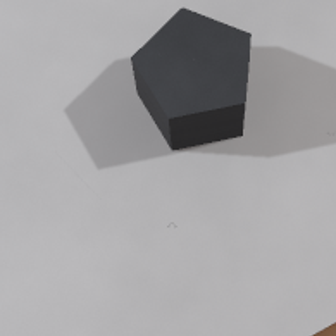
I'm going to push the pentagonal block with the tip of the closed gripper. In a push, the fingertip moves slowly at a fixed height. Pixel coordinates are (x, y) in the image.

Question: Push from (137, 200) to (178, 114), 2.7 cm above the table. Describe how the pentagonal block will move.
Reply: It slides along with almost no turn.
